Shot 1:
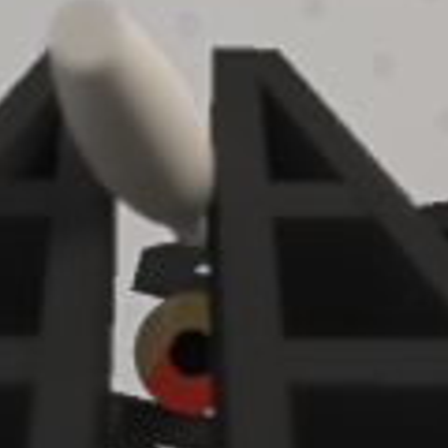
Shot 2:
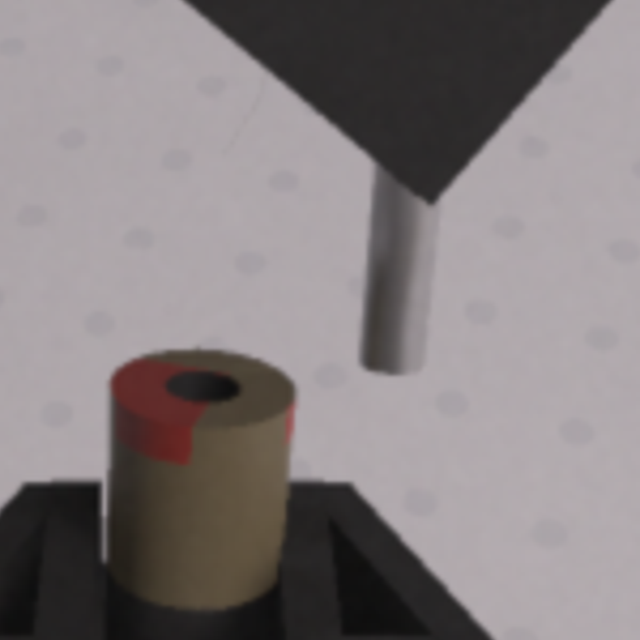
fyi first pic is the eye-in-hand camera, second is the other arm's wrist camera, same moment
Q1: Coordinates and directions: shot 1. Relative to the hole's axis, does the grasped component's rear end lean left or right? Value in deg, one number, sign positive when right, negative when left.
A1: -5

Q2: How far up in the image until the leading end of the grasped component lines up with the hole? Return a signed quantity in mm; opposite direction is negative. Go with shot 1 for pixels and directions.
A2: -10

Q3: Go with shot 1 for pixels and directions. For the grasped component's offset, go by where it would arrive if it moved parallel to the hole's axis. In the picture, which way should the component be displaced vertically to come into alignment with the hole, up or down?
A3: Down
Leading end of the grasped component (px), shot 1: (193, 225)
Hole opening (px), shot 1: (193, 353)
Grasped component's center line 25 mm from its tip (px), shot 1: (164, 173)
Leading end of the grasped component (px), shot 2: (391, 364)
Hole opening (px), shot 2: (203, 386)
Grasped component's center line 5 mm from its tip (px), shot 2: (400, 268)
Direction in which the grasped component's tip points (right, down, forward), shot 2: [-0.02, 0.86, 0.50]
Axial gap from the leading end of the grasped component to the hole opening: 1 mm
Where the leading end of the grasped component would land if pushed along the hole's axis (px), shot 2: (390, 374)
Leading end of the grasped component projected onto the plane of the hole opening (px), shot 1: (192, 226)
